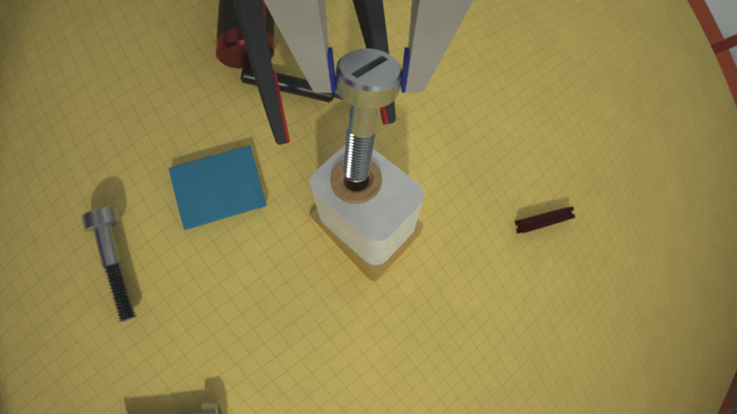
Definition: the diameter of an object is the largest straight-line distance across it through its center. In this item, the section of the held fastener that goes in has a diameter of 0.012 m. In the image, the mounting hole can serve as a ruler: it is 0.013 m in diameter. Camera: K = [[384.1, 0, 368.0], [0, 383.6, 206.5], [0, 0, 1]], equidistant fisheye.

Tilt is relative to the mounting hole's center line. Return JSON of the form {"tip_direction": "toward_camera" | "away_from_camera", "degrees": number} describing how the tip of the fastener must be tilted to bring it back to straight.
{"tip_direction": "away_from_camera", "degrees": 5}
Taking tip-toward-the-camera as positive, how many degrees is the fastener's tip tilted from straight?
5 degrees
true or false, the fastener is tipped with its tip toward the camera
true
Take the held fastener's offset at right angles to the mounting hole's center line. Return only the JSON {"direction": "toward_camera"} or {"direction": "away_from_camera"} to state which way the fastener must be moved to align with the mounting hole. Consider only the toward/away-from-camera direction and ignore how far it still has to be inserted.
{"direction": "away_from_camera"}
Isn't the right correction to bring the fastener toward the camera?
No
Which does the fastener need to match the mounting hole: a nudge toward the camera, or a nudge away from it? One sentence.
It needs a nudge away from the camera.
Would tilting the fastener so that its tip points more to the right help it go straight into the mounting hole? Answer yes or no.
yes
